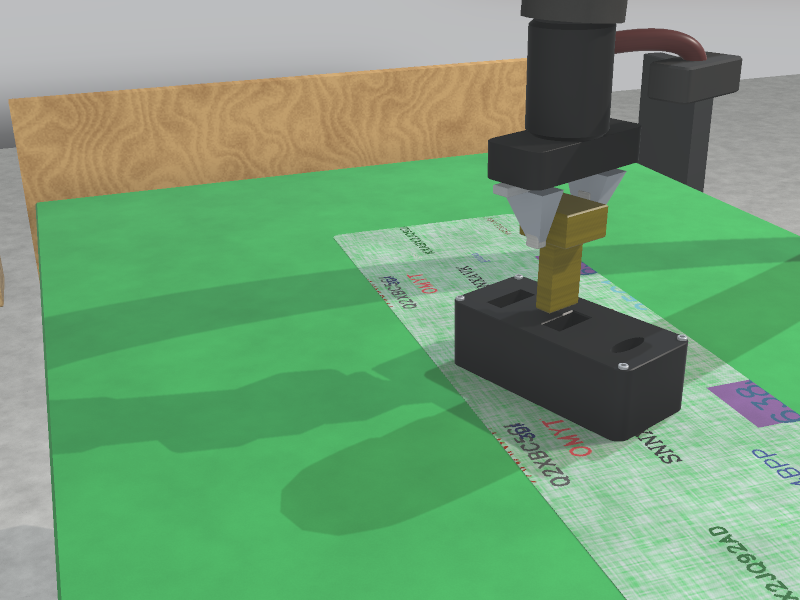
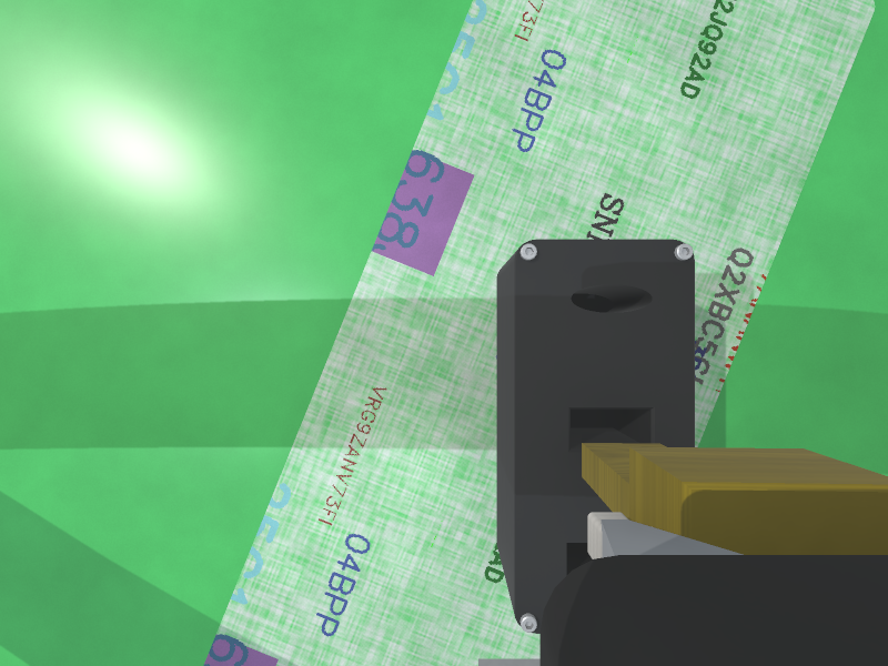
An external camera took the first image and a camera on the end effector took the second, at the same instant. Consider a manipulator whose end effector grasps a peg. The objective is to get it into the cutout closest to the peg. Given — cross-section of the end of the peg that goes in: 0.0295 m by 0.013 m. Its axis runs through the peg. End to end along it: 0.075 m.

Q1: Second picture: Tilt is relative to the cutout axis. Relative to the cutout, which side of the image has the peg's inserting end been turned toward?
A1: Right
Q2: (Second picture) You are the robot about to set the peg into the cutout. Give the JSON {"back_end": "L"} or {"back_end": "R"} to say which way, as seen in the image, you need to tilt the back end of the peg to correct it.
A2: {"back_end": "R"}
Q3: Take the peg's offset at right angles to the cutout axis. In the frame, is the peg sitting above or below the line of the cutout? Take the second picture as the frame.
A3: Below
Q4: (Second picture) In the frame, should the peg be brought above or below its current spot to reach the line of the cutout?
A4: Above
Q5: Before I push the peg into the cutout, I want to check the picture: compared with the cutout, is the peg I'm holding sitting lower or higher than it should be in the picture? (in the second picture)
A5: lower
